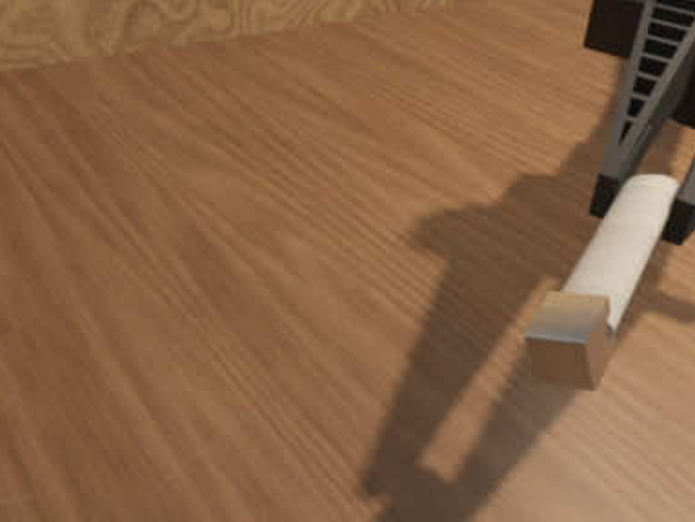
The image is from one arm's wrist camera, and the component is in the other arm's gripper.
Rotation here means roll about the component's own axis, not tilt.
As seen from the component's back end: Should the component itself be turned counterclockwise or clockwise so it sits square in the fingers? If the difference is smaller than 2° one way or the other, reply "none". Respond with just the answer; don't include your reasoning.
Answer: Counterclockwise
